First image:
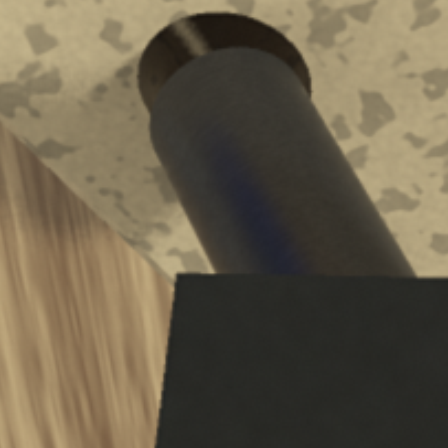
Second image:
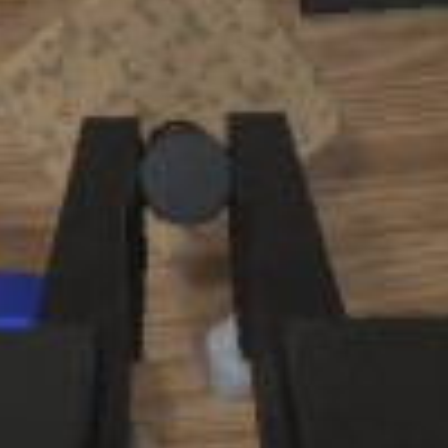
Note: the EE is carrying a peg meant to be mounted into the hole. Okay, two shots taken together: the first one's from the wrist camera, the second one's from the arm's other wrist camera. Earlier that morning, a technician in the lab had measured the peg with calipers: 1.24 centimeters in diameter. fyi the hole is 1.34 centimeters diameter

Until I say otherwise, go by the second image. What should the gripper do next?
Swing the peg's tail end 21° to the far side, pivoting on its tip. Then push it straight in.
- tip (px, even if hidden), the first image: (226, 113)
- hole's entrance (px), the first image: (224, 84)
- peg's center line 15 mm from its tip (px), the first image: (286, 223)
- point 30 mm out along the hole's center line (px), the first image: (195, 348)
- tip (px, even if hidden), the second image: (182, 157)
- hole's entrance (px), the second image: (178, 152)
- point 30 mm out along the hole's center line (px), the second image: (193, 222)
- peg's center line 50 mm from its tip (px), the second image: (185, 171)
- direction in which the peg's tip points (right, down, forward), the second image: [0.01, -0.03, 1.00]
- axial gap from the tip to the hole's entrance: 3.2 mm
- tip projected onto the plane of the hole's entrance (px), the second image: (180, 151)
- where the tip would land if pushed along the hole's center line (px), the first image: (228, 88)
